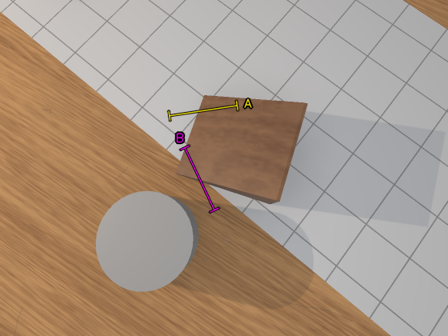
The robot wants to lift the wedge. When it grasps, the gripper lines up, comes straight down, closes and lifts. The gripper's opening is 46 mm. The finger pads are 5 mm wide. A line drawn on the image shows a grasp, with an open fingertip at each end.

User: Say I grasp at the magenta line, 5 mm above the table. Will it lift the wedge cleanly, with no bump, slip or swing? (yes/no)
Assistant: no
